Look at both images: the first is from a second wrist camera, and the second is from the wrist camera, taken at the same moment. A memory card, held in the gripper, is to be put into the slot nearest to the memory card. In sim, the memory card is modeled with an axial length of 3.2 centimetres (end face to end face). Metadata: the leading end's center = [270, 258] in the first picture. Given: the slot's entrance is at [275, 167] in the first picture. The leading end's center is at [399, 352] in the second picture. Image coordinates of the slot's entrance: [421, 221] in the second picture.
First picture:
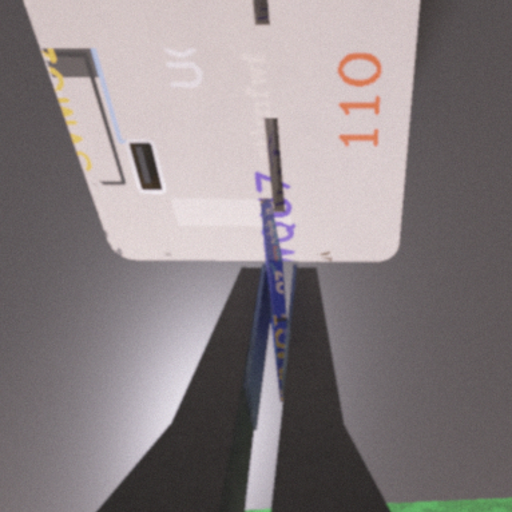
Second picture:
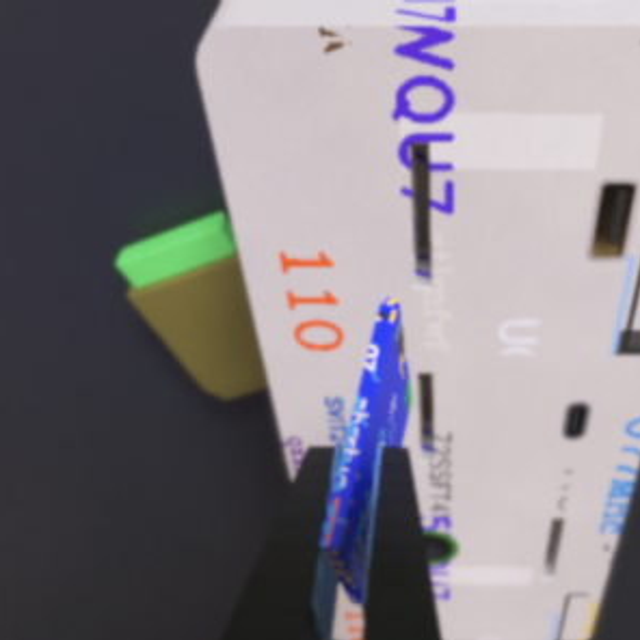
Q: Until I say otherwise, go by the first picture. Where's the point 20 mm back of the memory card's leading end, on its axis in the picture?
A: [276, 301]

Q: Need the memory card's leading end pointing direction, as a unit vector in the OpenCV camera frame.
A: [-0.15, -0.45, 0.88]

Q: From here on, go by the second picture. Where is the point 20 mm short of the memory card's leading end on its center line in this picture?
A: [366, 488]

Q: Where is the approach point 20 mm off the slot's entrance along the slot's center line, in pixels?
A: [417, 296]

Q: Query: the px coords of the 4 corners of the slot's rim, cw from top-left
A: [409, 143], [429, 143], [431, 287], [414, 287]

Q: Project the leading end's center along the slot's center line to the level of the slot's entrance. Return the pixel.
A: [408, 219]

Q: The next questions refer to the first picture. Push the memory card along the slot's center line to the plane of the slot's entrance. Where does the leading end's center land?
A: [284, 169]

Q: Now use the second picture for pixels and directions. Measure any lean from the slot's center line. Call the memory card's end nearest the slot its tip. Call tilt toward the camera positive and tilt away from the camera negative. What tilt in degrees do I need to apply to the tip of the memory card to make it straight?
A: -19°

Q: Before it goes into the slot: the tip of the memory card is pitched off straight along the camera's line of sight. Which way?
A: Toward the lens

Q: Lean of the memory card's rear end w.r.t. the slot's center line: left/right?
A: left

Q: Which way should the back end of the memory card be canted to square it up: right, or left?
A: It should be canted right.
